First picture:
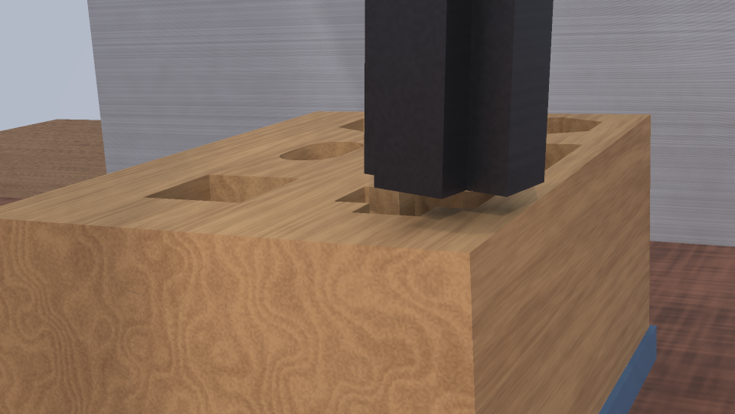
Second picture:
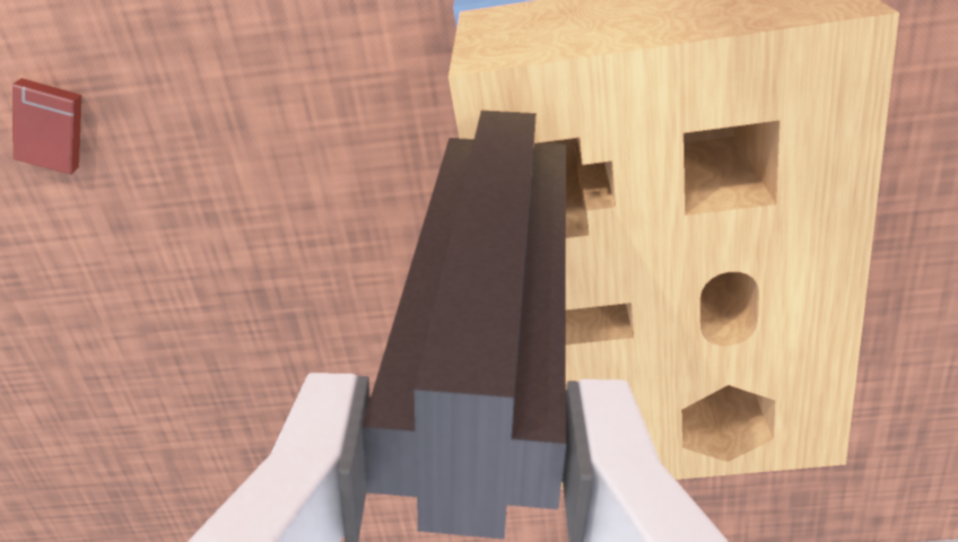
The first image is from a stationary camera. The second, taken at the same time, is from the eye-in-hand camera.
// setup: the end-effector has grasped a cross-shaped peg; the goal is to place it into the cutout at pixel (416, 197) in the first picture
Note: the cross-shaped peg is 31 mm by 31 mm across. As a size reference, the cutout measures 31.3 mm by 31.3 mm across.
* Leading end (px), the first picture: (452, 177)
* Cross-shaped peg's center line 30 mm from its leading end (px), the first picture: (457, 17)
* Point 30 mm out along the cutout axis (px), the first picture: (409, 51)
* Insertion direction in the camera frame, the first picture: [0.05, 0.97, 0.22]
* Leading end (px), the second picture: (505, 165)
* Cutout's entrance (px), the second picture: (558, 191)
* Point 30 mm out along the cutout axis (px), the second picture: (565, 244)
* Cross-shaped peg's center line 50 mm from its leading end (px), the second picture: (491, 263)
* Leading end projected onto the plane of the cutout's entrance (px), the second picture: (505, 154)
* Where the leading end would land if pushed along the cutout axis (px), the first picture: (454, 215)

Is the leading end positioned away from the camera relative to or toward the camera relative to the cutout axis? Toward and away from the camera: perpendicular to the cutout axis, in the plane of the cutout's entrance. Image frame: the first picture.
Toward

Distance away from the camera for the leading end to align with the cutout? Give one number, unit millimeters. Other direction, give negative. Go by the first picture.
+17

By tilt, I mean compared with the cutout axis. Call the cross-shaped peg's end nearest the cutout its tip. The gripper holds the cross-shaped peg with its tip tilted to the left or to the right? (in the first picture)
The tip is tilted to the left.

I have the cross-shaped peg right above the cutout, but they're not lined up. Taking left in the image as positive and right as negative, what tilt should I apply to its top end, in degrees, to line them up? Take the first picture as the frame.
4°

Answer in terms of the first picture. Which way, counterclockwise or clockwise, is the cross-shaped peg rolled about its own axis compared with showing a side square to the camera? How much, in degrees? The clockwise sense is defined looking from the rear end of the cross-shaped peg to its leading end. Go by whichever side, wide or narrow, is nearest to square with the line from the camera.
Clockwise, 31°

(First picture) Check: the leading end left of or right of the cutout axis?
Right

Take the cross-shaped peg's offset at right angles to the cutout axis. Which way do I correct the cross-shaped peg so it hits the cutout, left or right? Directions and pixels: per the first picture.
left

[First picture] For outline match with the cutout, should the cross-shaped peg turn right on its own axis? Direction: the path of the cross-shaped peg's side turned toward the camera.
Yes
